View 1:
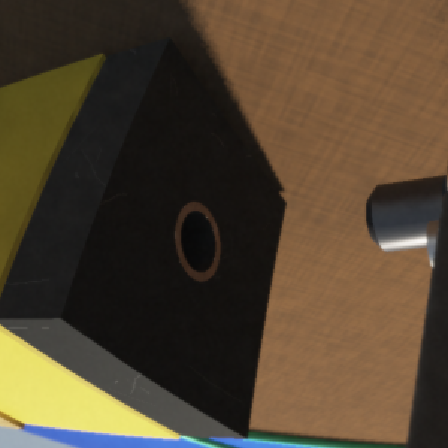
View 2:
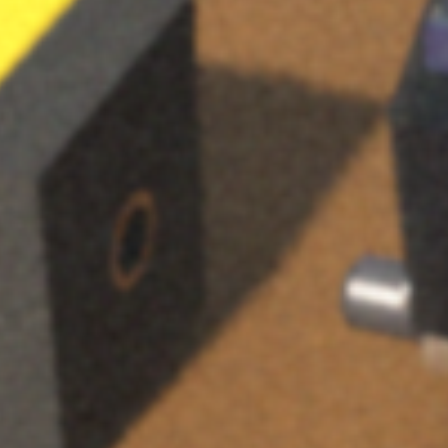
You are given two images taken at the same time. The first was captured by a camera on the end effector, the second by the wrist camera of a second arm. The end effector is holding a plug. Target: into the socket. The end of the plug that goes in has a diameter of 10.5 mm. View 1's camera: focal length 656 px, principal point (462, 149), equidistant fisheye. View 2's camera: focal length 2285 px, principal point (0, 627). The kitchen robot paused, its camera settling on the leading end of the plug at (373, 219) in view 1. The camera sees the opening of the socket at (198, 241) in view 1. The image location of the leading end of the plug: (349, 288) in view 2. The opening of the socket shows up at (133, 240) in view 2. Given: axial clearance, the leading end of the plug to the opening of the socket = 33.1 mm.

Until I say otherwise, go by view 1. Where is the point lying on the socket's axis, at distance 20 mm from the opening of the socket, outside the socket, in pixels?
(299, 229)

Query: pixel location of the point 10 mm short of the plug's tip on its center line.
(435, 211)

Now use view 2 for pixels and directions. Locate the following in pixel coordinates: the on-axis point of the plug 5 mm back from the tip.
(383, 296)

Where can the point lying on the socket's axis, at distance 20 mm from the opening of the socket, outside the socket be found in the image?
(261, 269)

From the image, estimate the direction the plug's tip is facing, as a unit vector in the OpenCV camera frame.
[-0.88, -0.27, 0.39]

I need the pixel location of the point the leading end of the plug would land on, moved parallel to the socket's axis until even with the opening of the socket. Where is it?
(133, 240)

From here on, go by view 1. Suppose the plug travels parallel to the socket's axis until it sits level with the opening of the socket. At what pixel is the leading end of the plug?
(198, 241)

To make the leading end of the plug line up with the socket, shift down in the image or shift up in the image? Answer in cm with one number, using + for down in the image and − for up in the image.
0.0
